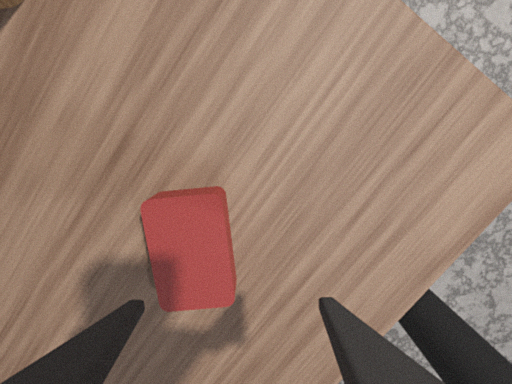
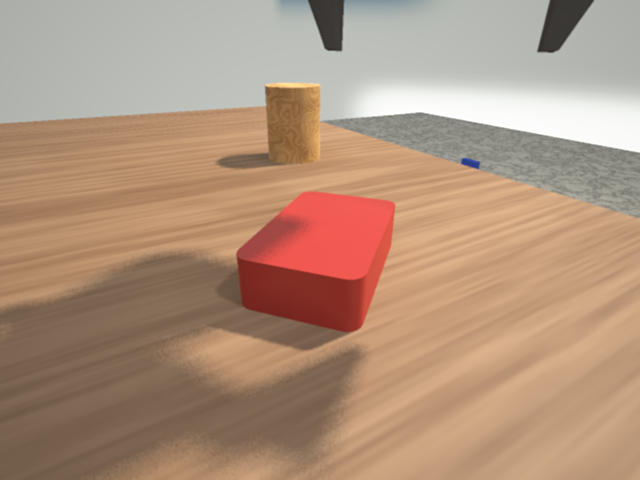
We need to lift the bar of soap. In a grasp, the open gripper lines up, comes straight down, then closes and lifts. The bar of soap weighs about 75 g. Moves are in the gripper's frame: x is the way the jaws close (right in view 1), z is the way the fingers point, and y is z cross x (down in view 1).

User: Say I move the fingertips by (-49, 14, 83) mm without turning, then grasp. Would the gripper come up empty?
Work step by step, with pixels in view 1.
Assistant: Open fingertips: (123, 250) and (220, 248)
Their height above the table: 9 mm
Way in: a finger hits the bar of soap at (218, 260).
Answer: Yes.
